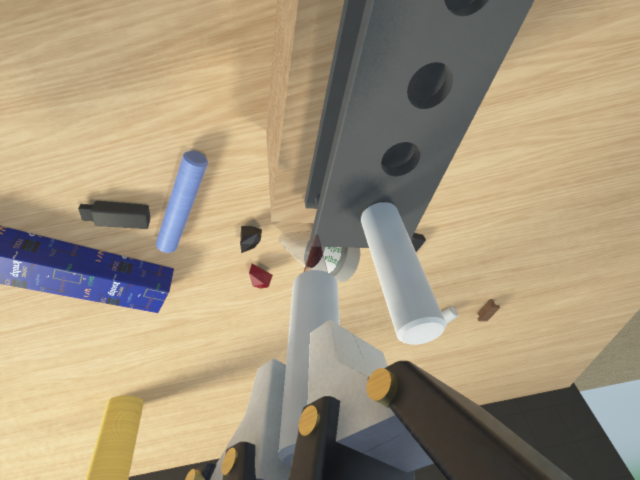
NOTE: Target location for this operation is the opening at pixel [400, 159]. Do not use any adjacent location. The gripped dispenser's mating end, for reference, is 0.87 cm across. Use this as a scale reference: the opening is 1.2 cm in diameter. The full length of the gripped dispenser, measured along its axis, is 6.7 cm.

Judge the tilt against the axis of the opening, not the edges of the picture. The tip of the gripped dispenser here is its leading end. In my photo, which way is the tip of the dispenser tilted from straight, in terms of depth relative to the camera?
Away from the camera

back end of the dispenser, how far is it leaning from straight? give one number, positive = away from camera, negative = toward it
-9°

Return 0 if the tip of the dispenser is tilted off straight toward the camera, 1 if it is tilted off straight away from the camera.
1

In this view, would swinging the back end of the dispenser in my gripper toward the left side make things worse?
Yes

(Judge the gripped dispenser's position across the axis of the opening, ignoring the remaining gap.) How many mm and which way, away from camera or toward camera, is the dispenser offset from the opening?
15.2 mm away from the camera.

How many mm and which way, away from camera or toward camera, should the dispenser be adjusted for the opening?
15.2 mm toward the camera.

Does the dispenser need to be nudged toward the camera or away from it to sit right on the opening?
Toward it

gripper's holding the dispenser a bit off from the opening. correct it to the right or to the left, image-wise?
to the right

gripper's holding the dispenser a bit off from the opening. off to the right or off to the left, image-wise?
to the left

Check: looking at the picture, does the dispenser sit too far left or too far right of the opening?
Too far left
